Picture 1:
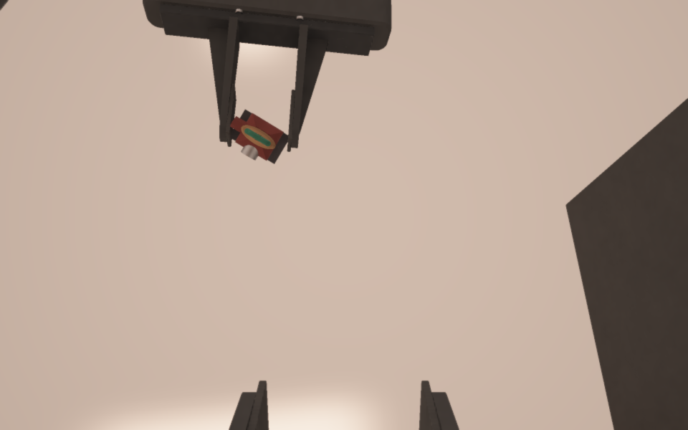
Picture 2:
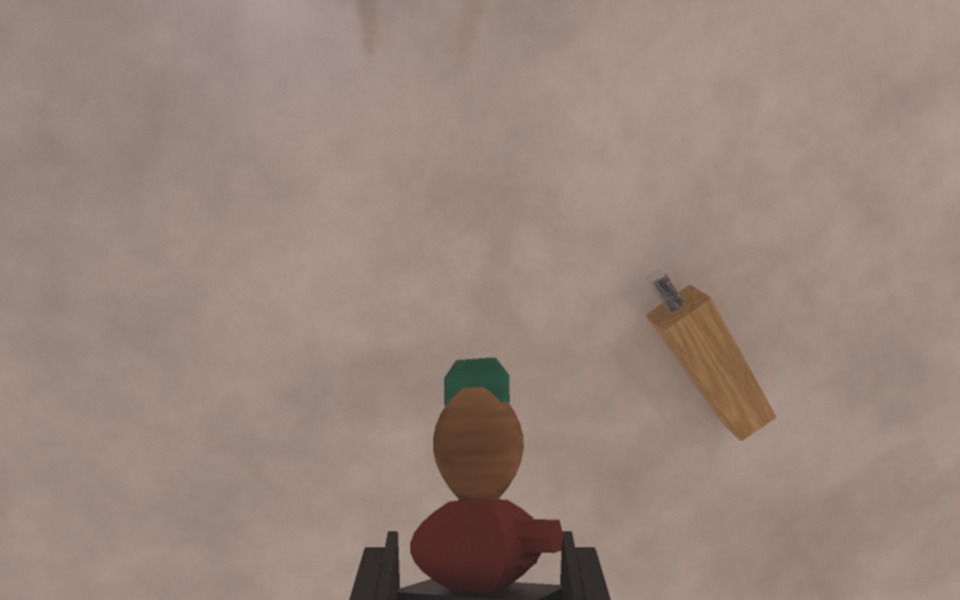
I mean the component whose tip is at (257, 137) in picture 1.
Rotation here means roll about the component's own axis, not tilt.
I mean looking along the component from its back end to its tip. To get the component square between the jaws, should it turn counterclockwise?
No
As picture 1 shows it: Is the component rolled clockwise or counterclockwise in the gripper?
Clockwise
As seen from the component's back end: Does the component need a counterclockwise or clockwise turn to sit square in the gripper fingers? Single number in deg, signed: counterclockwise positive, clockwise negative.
-26
